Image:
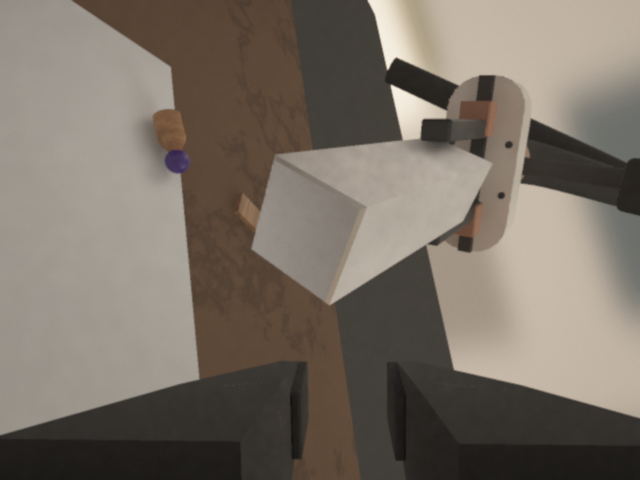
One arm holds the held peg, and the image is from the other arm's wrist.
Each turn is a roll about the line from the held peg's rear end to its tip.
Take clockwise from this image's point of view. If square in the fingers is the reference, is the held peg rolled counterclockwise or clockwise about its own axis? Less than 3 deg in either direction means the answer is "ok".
Clockwise
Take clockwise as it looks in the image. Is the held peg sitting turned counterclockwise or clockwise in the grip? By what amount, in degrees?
Clockwise, 19 deg
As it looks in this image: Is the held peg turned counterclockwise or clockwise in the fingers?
Clockwise
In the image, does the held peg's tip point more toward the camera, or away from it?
Toward
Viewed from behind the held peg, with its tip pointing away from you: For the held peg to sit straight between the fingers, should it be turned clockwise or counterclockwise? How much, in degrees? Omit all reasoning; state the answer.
Clockwise, 19 deg
